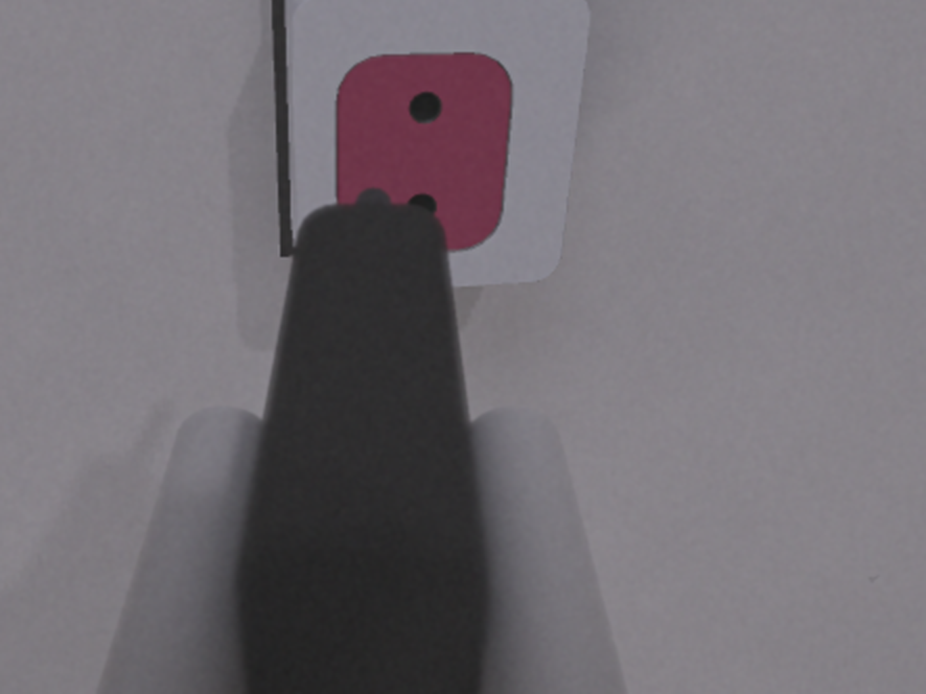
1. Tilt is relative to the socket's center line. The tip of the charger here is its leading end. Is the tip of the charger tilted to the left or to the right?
The tip is tilted to the right.

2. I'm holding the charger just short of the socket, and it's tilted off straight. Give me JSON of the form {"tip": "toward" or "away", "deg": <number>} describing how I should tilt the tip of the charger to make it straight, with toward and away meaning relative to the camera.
{"tip": "toward", "deg": 3}

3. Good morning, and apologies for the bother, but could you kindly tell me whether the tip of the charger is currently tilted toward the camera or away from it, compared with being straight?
Away

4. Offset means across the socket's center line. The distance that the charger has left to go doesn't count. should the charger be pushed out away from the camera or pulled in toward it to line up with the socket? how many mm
pushed out away from the camera, 9.8 mm

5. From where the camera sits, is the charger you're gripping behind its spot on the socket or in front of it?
In front

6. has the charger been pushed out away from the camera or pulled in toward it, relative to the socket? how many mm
pulled in toward the camera, 9.8 mm

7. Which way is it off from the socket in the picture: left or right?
Left

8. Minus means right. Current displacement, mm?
12.4 mm

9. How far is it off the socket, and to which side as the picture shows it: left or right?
12.4 mm to the left
